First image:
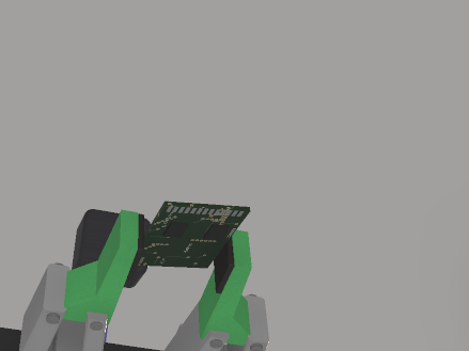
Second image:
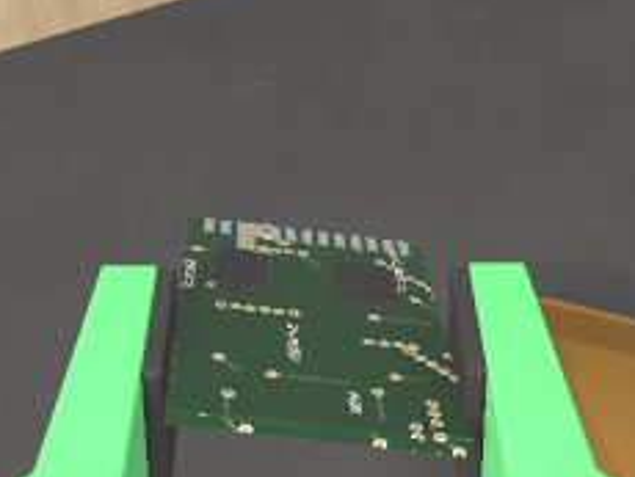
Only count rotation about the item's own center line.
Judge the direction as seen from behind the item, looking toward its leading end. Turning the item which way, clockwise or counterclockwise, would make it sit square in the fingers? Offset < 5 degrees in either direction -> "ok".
counterclockwise
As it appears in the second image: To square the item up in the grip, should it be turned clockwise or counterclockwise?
counterclockwise
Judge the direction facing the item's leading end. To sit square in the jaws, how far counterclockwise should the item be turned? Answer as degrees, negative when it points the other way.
-8.7
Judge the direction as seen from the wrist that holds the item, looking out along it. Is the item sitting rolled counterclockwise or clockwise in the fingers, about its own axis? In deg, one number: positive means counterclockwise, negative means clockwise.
-8.7
